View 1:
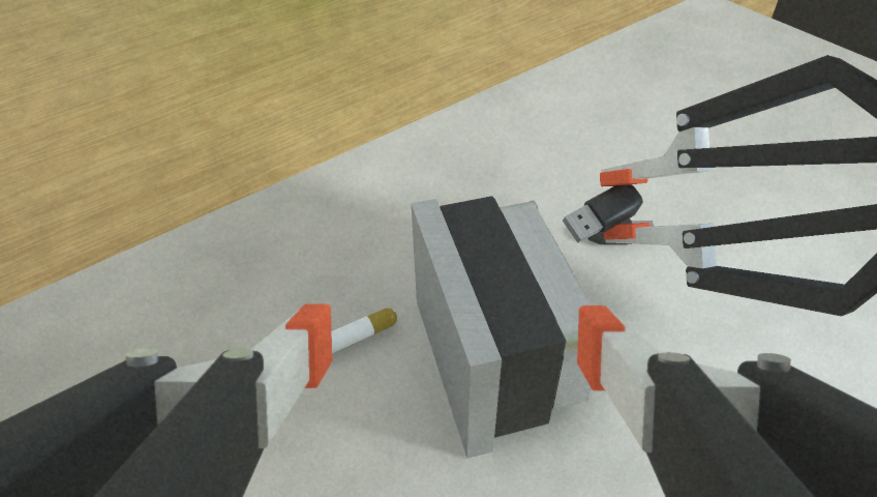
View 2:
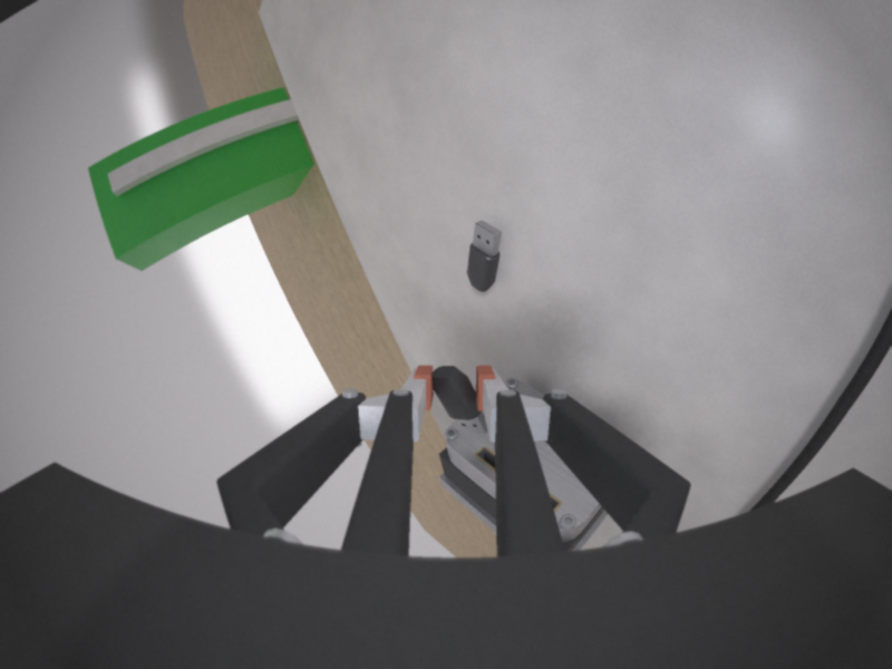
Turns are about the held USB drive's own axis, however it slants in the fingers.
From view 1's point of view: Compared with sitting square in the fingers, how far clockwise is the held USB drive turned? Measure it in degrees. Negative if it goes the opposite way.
-24
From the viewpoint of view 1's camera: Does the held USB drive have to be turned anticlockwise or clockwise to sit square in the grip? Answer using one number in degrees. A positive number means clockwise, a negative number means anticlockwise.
24
